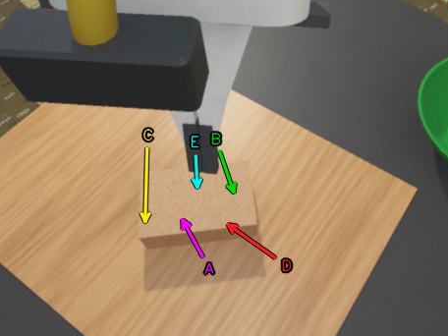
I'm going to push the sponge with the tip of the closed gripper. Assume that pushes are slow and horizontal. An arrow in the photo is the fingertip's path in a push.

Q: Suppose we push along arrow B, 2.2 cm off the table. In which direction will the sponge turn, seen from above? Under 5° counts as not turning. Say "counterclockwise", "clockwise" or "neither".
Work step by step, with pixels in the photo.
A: The push goes from (219, 152) to (233, 192).
In the photo, it goes mostly down.
The center of mass is at (199, 204). Projected to the push's height, it's at (198, 200).
The push's line passes right of the center of mass.
Pushing down, right of the center of mass, turns it clockwise.
Answer: clockwise
